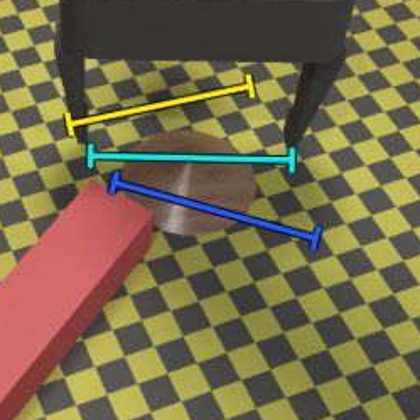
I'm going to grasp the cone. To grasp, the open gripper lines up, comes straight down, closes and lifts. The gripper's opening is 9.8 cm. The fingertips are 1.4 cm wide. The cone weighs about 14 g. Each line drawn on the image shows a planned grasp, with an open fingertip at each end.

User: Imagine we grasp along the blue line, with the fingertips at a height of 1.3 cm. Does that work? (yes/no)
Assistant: no
